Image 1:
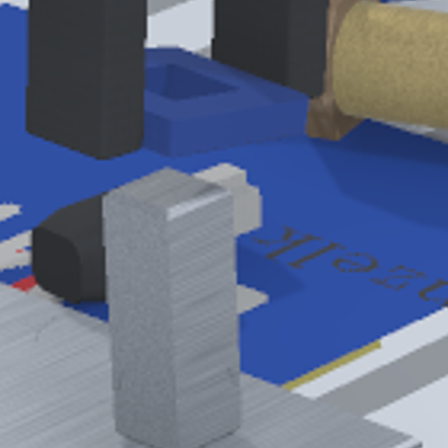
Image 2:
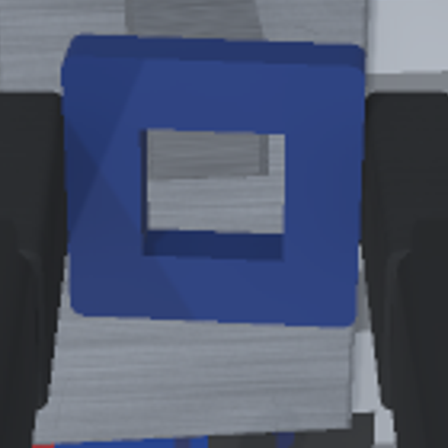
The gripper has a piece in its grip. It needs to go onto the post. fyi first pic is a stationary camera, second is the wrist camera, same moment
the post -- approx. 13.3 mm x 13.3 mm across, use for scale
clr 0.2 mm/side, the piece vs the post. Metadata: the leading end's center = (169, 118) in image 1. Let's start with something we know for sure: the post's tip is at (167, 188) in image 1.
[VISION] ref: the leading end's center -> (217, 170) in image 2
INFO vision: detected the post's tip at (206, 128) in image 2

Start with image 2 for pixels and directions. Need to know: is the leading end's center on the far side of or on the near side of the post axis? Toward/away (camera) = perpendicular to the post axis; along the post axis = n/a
near side

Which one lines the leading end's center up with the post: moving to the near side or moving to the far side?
far side

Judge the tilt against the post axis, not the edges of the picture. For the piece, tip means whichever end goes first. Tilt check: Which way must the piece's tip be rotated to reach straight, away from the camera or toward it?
The tip must be rotated 4° toward the camera.

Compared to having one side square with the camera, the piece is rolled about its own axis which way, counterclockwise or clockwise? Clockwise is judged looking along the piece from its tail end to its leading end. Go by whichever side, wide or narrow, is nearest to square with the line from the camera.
counterclockwise

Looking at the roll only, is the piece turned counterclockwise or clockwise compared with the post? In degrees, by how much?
0°
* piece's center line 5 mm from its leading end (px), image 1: (173, 84)
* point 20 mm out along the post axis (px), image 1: (160, 56)
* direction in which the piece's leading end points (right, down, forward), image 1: [-0.12, 0.91, 0.39]
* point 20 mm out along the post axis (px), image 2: (223, 229)
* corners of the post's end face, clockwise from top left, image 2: (151, 82), (260, 78), (259, 172), (153, 176)
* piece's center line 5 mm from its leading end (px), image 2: (212, 194)
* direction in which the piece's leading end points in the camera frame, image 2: [0.09, -0.47, 0.88]
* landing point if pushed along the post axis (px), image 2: (207, 116)
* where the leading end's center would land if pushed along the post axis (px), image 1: (172, 190)

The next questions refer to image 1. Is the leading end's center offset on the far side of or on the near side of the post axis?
near side

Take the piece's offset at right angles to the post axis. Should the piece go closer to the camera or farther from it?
Farther

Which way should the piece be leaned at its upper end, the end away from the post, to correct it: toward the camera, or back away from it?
Toward the camera

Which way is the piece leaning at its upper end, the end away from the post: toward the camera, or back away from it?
Back away from it
